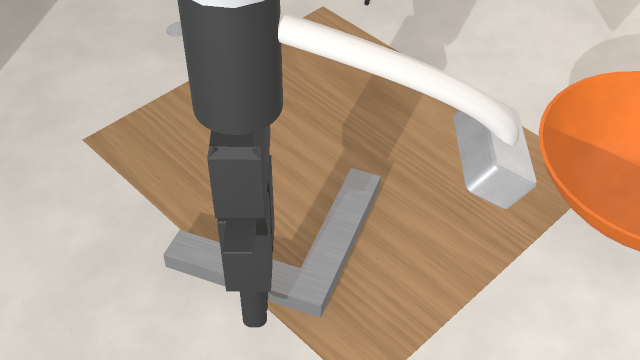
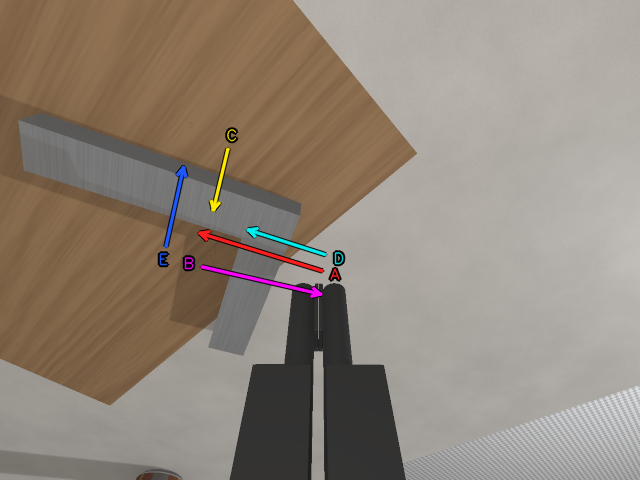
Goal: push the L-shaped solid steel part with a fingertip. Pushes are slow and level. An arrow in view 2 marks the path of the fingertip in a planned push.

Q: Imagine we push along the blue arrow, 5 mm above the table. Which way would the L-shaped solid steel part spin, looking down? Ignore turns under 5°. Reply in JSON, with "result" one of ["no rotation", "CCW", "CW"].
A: {"result": "CW"}
